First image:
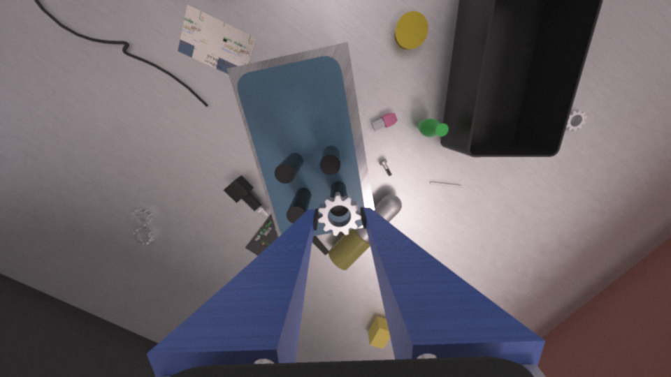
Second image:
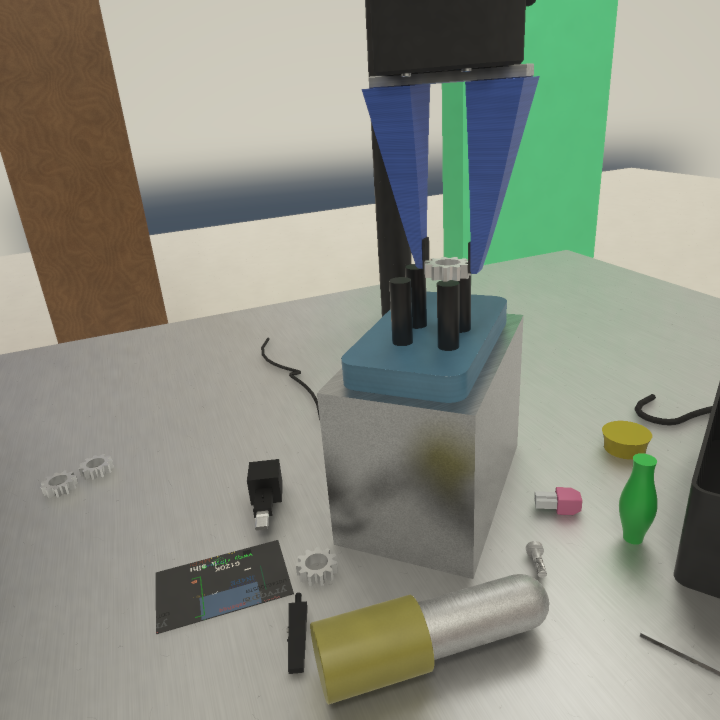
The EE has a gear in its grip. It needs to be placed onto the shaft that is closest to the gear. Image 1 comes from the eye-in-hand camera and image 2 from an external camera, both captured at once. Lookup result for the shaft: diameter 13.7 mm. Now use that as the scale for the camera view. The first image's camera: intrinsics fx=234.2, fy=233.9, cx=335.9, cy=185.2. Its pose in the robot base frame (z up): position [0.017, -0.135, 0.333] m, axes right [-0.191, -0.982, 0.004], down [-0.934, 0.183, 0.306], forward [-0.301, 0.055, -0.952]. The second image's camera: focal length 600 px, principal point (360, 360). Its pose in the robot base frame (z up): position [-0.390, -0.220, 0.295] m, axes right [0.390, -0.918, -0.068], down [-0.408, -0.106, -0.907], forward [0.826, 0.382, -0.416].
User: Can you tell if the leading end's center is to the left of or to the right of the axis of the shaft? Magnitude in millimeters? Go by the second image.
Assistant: left, 0.3 mm
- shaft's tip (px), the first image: (339, 207)
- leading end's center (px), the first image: (339, 211)
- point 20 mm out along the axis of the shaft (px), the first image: (339, 220)
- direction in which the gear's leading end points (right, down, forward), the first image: [-0.01, -0.27, 0.96]
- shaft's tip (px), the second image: (447, 283)
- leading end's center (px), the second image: (447, 275)
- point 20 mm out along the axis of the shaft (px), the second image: (447, 250)
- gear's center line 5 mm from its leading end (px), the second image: (447, 267)
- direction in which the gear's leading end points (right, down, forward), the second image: [0.04, 0.92, 0.39]
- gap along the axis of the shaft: 5.1 mm
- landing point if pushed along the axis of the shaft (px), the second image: (447, 283)
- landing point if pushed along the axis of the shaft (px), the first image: (339, 208)
